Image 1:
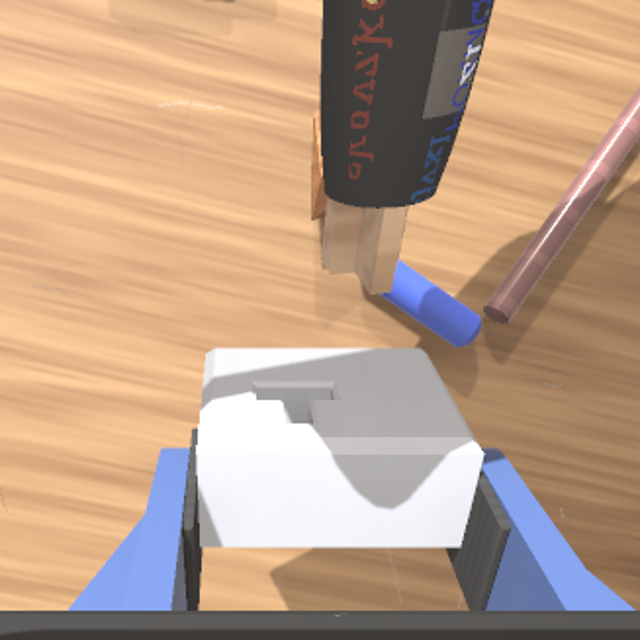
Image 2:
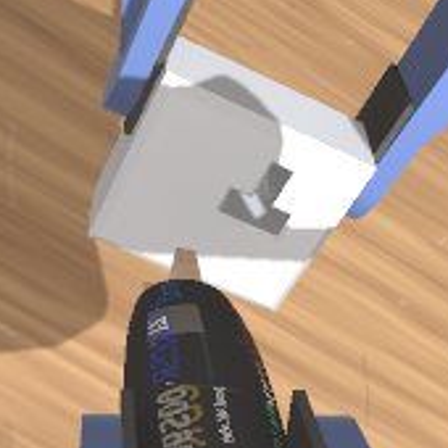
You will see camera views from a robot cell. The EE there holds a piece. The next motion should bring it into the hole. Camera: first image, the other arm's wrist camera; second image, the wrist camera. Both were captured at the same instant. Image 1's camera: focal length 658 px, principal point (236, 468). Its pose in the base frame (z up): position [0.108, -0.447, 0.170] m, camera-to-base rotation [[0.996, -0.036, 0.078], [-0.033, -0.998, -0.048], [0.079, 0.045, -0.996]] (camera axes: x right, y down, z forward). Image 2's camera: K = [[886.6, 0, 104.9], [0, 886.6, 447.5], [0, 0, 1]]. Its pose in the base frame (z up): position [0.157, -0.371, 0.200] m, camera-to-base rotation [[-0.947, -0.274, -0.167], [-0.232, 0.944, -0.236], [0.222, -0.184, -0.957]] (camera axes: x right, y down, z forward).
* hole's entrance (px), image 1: (296, 401)
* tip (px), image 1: (367, 276)
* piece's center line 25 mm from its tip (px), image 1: (400, 56)
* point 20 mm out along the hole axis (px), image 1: (306, 244)
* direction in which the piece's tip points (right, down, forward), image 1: [0.00, 0.70, 0.71]
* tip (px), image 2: (177, 278)
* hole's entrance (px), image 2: (265, 198)
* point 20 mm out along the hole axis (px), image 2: (274, 276)
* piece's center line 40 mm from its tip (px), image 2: (206, 437)
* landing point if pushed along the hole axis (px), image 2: (178, 229)
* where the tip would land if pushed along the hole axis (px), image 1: (356, 367)
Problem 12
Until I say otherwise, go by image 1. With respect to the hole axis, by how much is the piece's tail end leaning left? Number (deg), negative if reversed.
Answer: -1
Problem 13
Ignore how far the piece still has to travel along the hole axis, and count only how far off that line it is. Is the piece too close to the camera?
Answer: No.
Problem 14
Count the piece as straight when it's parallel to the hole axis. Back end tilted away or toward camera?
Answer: toward
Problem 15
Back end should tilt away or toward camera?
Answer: away
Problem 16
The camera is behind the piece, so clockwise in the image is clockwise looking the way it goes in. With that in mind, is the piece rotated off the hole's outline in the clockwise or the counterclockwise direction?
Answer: It's rotated off in the counterclockwise direction.
